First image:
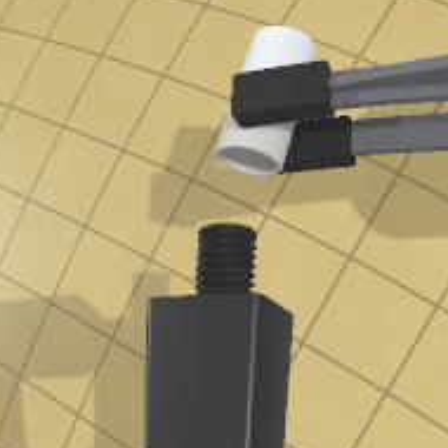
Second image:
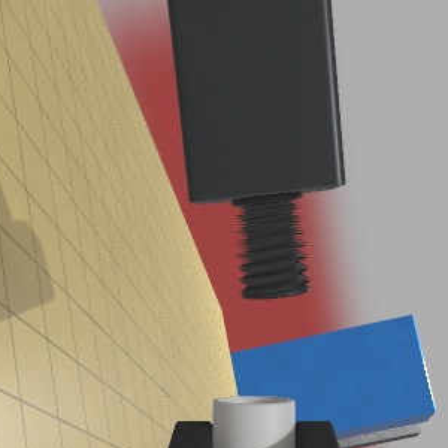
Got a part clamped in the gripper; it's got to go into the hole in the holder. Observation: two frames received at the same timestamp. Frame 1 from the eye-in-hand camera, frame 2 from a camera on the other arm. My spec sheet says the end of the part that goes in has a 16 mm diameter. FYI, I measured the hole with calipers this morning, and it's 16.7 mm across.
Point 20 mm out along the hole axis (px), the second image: [253, 311]
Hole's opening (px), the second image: [253, 399]
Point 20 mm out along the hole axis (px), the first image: [229, 224]
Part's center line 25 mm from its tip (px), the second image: [264, 173]
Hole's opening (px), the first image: [248, 161]
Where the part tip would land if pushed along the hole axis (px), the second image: [275, 400]
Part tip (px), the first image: [227, 231]
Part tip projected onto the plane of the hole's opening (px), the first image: [250, 154]
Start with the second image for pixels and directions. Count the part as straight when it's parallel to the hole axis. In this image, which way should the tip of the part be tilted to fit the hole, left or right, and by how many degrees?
Left, 6 degrees
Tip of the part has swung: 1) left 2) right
2
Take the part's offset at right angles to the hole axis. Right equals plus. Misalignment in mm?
4.9 mm
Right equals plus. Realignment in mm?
-4.9 mm
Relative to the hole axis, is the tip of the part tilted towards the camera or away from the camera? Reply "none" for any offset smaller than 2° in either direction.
Away
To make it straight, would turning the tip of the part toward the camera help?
Yes
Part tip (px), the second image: [275, 294]
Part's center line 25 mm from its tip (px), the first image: [222, 322]
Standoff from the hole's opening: 23.7 mm
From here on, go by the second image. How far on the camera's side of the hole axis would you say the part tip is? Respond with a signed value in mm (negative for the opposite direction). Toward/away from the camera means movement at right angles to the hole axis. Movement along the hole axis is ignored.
2.4
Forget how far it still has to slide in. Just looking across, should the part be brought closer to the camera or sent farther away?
farther away
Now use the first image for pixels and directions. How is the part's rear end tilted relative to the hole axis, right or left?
Right
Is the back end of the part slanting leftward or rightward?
It slants rightward.
